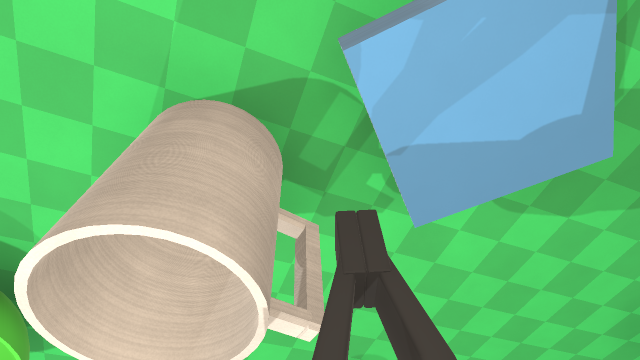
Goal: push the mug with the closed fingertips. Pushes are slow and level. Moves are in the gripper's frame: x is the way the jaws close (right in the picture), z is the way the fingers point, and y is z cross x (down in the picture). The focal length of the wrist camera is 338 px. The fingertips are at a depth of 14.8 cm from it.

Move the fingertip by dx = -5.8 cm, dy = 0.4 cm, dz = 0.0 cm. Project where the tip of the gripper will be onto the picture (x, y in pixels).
(224, 243)

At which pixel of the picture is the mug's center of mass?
(206, 216)

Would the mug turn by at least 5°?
No
